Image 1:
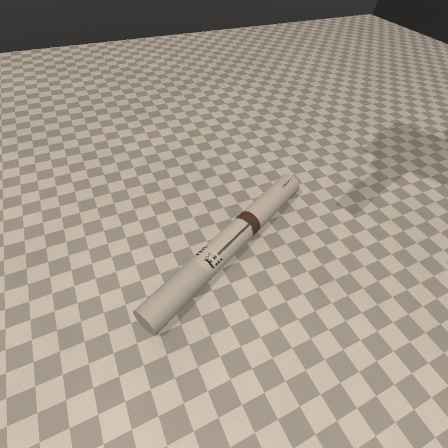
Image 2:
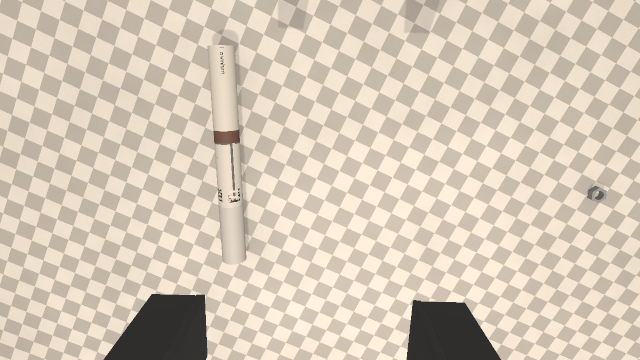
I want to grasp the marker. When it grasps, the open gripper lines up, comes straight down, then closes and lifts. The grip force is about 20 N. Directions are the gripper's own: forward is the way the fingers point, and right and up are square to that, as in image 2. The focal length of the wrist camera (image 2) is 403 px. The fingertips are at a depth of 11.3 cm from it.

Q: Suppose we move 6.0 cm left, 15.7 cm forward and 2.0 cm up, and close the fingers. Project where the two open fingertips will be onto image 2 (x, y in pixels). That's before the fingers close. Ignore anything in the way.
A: [175, 146] and [264, 149]

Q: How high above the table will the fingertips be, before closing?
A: 0.8 cm

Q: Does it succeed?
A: Yes

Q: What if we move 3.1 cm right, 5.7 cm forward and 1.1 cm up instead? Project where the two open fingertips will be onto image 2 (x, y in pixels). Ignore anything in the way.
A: [317, 220] and [455, 224]

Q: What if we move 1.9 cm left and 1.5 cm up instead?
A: [132, 274] and [343, 280]

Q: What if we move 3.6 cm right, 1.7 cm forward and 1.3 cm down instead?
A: [331, 332] and [503, 336]
